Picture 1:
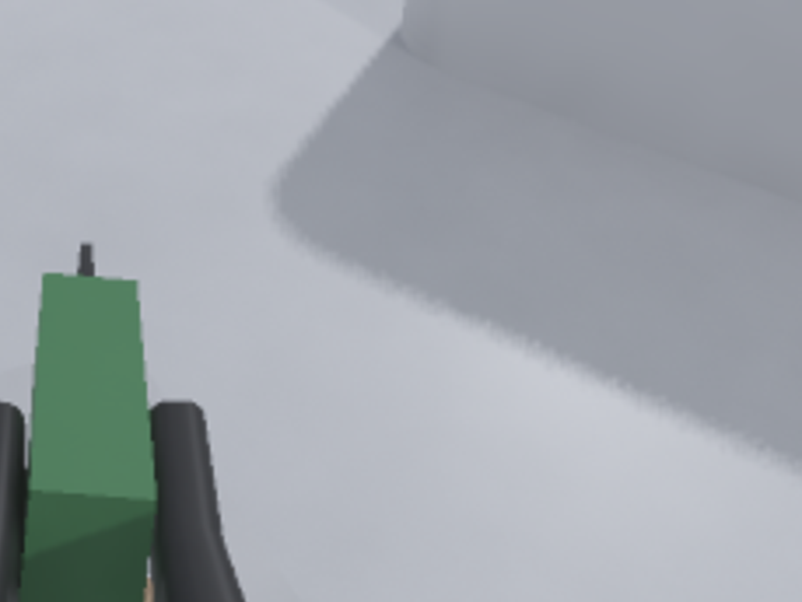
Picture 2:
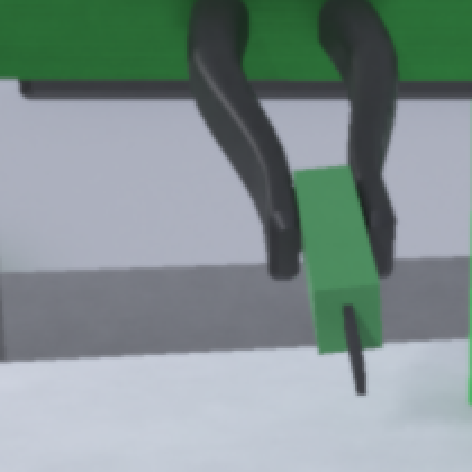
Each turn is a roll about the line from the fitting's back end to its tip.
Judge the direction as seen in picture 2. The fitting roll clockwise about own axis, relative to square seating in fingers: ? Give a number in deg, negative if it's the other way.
-6

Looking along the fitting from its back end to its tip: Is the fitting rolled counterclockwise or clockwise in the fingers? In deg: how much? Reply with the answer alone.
6° clockwise

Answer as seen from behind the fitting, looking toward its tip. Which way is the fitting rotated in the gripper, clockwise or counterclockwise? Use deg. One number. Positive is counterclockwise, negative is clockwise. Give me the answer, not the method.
-6
